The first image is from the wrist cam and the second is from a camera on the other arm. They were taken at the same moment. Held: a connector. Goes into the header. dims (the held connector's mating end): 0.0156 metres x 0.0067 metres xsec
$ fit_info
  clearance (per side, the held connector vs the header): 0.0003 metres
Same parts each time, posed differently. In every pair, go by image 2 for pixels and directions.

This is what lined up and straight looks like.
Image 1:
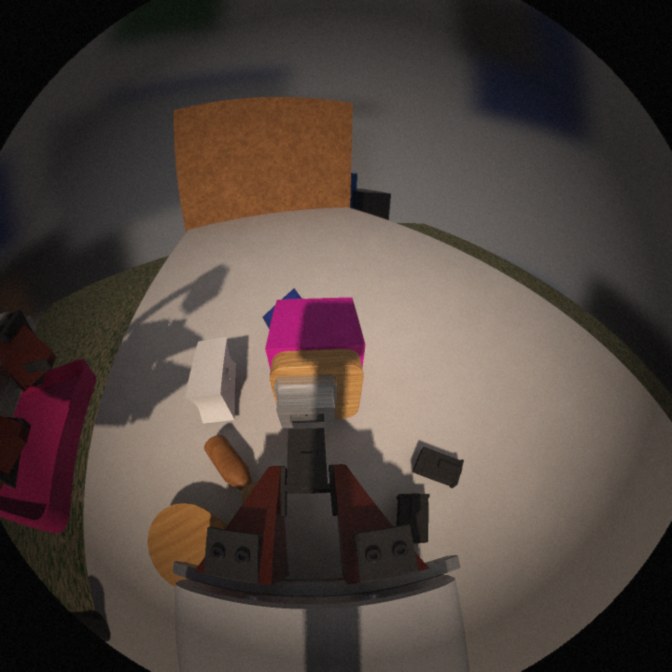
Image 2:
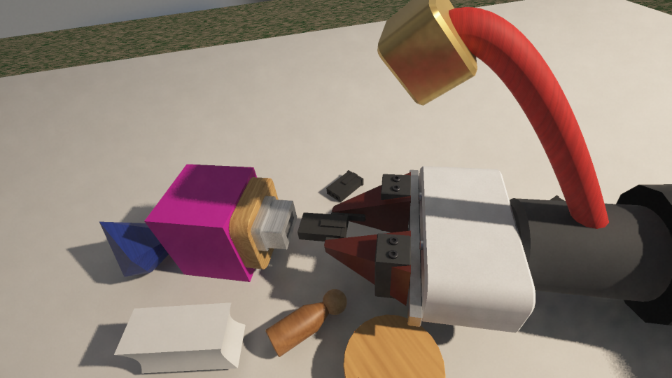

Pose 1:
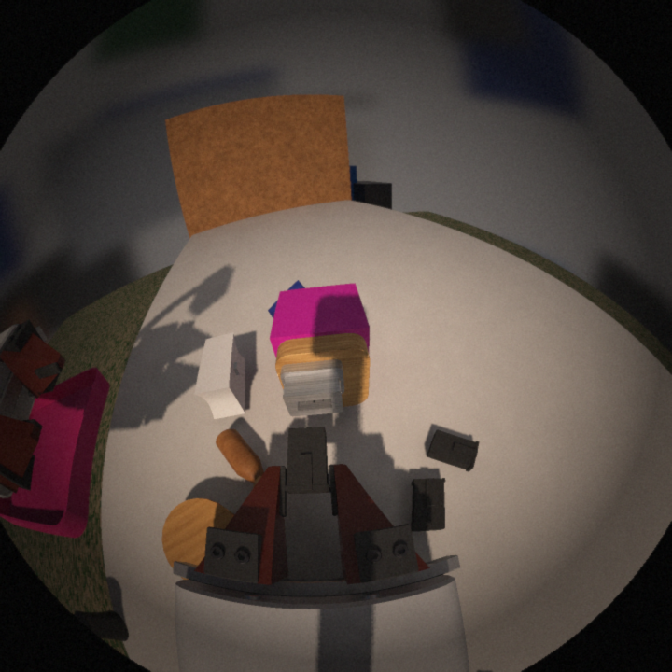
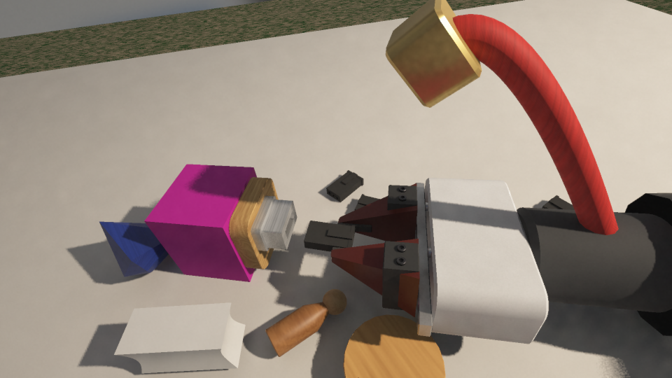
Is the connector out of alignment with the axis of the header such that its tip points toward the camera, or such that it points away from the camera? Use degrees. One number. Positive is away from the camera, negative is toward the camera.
-2
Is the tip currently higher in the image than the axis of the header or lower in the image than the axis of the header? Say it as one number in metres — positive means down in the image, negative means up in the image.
0.0046
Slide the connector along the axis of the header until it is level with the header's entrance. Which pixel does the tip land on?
(289, 232)
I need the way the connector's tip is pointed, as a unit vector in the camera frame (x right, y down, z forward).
[-0.98, -0.12, 0.15]
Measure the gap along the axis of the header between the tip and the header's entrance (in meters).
0.0114
